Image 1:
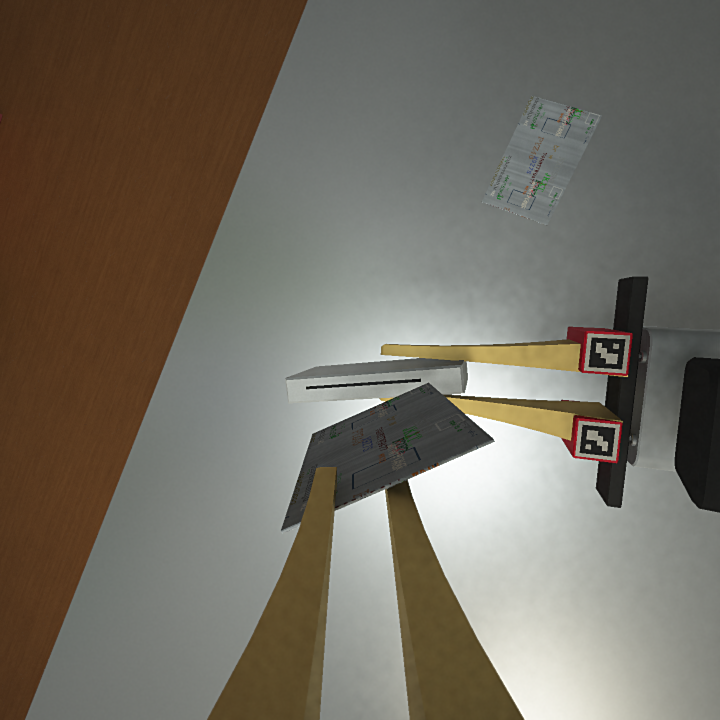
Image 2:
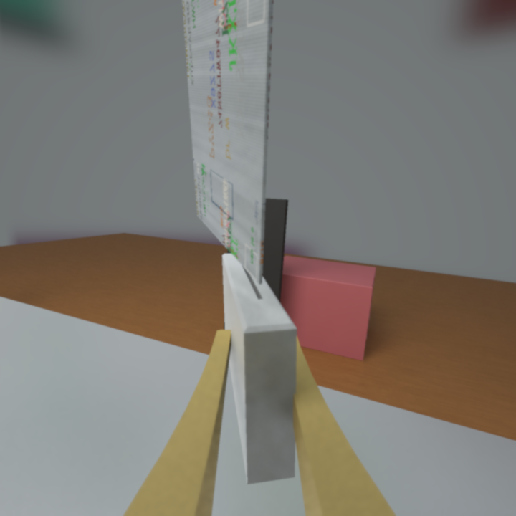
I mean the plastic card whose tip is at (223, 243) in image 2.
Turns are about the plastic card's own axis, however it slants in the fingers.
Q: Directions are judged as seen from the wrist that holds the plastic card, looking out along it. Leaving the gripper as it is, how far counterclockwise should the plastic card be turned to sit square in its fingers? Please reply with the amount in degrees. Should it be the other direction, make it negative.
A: -23
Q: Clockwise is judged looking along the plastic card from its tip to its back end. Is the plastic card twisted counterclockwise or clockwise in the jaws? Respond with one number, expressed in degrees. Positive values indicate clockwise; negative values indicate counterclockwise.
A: 23
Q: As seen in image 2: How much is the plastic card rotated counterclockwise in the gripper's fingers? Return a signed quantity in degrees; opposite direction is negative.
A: 23
